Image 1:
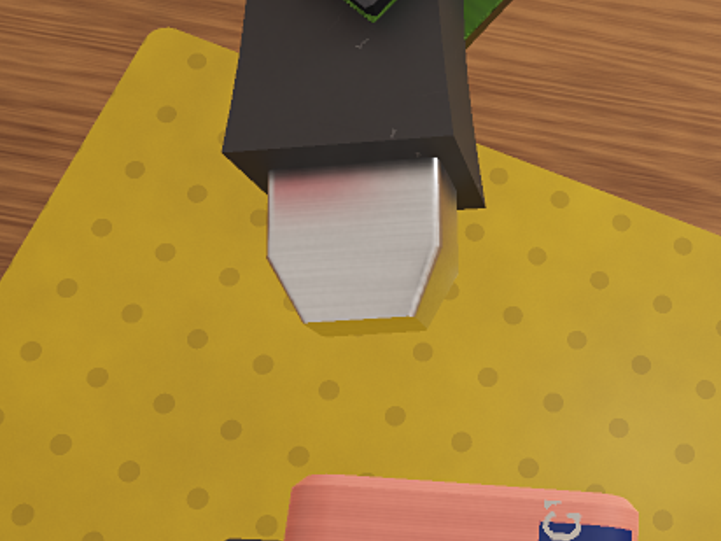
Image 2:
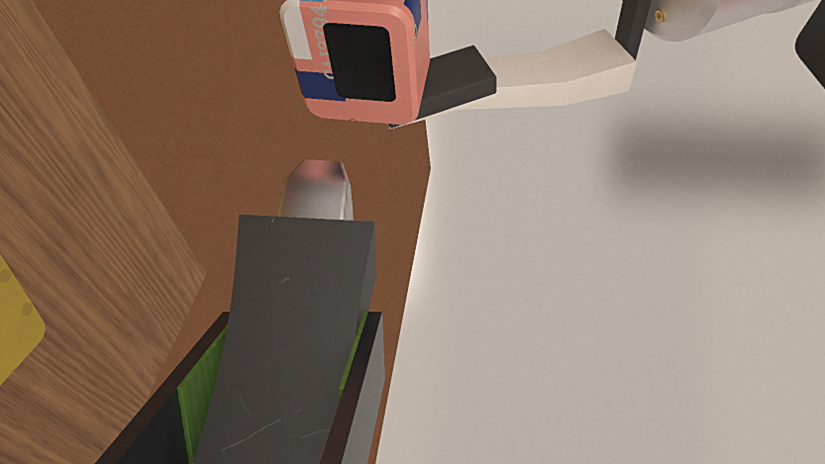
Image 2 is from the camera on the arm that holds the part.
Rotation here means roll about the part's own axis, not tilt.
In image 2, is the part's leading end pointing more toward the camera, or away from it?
away

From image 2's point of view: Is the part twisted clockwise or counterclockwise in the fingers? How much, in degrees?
6° clockwise

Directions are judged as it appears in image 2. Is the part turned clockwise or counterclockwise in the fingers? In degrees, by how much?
6° clockwise
